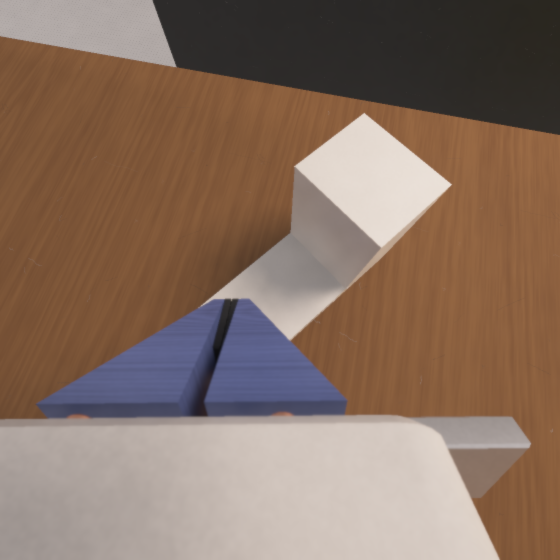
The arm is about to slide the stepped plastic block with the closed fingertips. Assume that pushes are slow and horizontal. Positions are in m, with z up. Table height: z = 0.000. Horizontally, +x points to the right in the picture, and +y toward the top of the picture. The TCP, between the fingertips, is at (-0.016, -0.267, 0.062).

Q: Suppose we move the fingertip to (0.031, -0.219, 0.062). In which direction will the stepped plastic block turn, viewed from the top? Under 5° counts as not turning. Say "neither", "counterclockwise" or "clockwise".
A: neither

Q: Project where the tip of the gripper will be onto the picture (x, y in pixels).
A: (356, 194)
